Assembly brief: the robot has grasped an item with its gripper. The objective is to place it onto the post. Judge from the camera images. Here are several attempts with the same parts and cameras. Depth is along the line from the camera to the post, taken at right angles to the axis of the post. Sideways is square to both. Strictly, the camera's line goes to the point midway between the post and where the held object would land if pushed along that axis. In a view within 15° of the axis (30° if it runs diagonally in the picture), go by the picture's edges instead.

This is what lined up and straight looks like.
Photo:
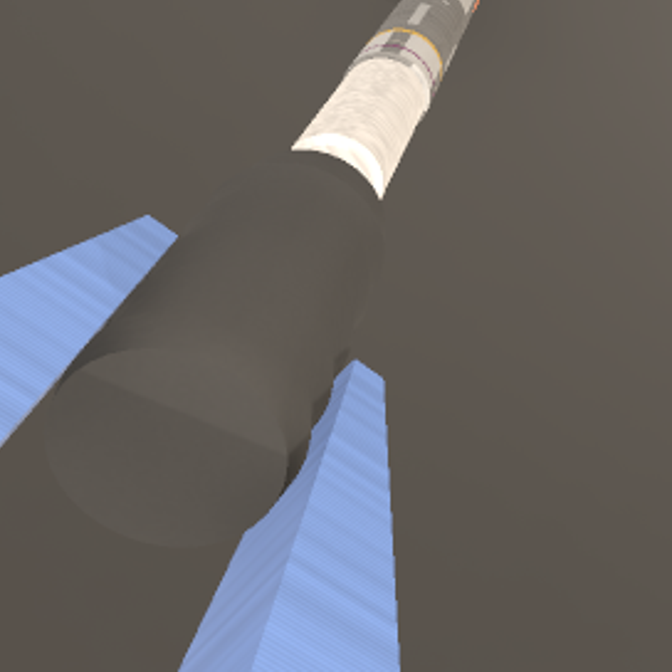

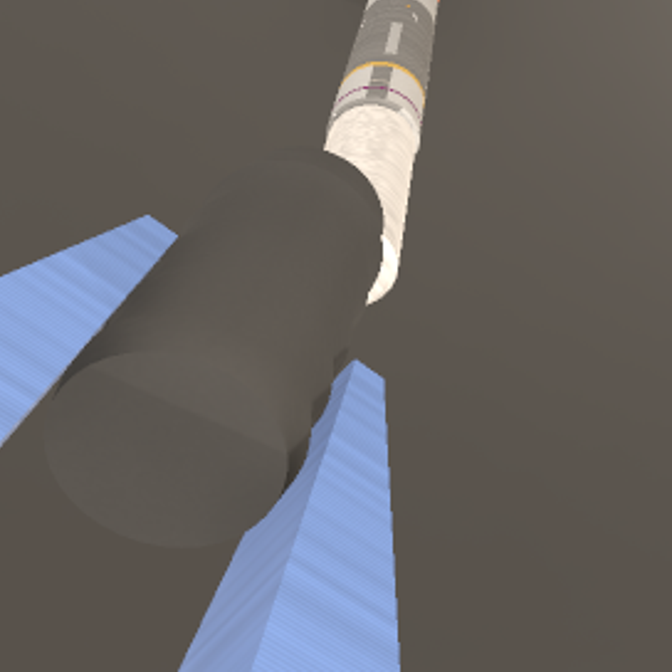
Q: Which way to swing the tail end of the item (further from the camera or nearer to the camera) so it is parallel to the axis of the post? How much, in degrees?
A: 3° further

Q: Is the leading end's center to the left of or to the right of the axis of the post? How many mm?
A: 7 mm left

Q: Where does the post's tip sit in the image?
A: (342, 271)

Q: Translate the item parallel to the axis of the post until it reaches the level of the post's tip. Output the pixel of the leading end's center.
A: (309, 209)

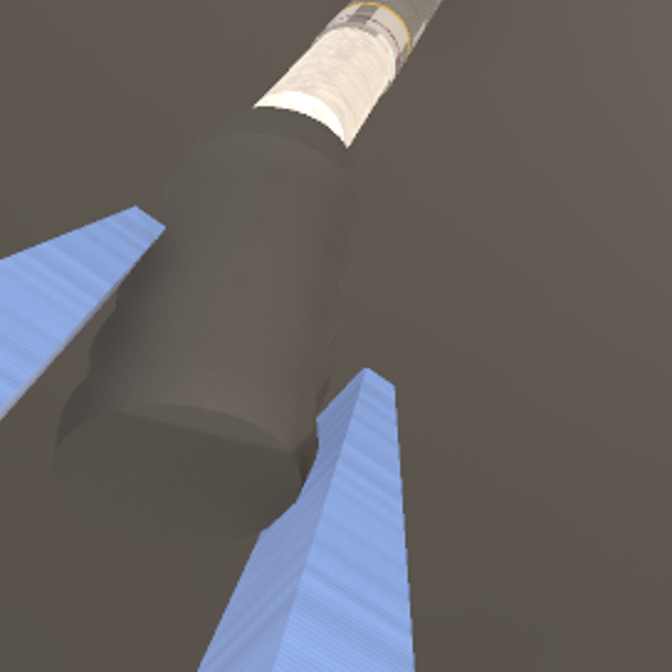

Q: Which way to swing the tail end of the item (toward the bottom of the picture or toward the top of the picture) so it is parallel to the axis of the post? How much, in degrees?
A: 16° up

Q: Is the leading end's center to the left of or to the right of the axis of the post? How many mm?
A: 4 mm right

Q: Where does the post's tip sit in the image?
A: (291, 141)

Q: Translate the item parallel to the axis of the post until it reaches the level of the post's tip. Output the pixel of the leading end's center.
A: (311, 121)

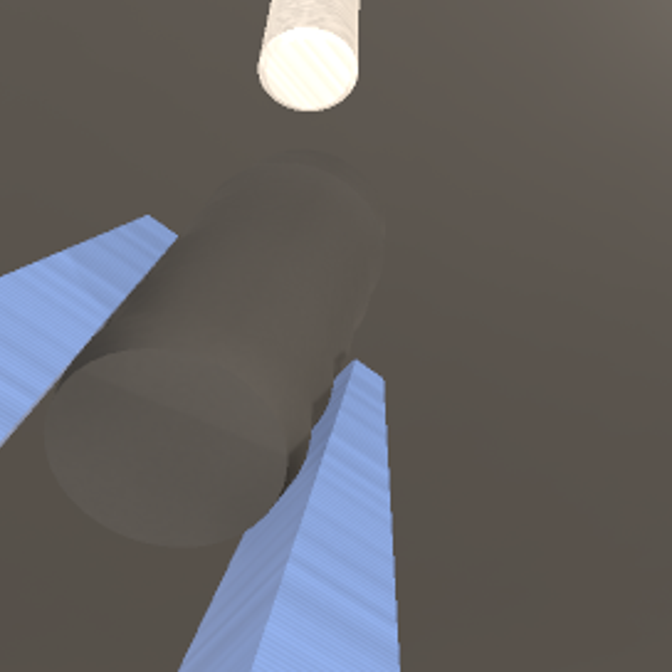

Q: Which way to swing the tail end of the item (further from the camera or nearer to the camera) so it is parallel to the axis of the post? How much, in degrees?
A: 8° further

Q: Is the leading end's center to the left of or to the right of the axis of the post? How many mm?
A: 2 mm right

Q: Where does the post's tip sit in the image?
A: (308, 74)

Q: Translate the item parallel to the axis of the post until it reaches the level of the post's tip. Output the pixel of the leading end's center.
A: (318, 111)
